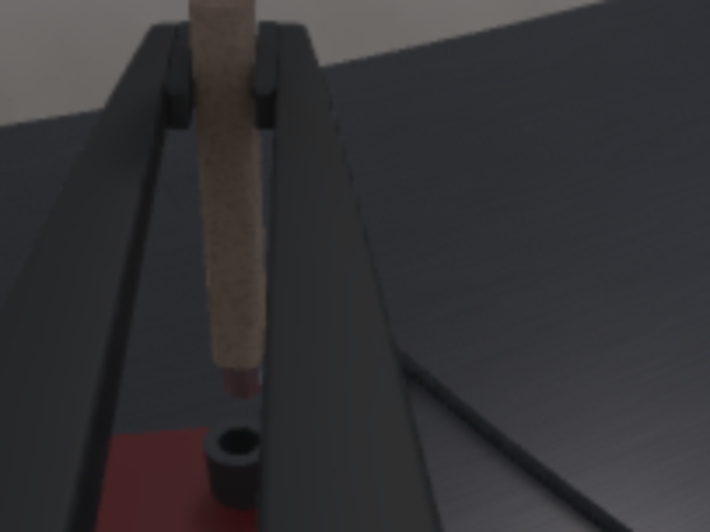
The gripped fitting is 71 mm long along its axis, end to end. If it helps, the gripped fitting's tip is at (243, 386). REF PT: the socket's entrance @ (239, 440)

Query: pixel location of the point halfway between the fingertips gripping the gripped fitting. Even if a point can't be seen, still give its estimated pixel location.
(229, 39)
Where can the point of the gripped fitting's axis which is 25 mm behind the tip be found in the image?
(233, 222)
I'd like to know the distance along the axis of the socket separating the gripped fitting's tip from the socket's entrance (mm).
9.0
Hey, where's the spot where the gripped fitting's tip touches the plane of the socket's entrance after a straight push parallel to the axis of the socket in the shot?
(249, 439)
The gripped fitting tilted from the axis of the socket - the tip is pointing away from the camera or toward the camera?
away
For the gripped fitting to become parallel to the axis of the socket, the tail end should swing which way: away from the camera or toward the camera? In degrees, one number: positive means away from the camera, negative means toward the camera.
3
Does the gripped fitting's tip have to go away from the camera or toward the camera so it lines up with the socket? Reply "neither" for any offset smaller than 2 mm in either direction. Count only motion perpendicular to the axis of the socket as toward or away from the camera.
neither
